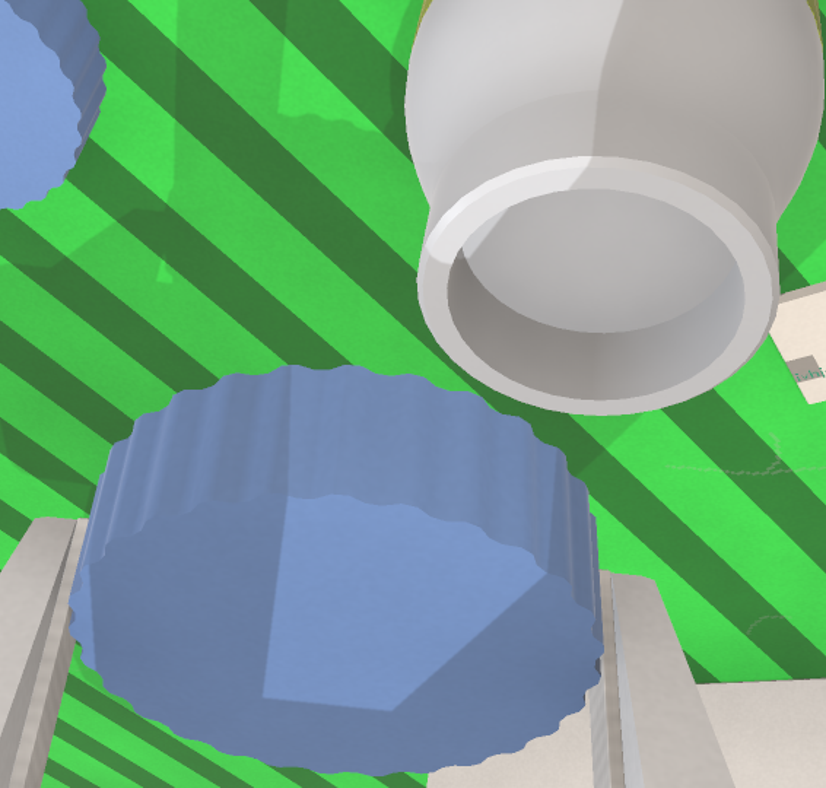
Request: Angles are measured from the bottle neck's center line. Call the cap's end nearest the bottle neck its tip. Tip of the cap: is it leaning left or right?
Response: Left.
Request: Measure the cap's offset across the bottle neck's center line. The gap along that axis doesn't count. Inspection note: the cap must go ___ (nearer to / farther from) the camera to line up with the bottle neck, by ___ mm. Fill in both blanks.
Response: Farther from, 3.7 mm
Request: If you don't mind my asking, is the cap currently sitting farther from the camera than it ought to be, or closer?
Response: closer
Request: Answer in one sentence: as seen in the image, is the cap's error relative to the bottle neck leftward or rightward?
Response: Its error is leftward.
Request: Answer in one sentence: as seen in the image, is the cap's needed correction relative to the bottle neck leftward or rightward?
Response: Its needed correction is rightward.
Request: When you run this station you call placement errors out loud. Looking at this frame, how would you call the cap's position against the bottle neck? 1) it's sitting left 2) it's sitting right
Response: 1
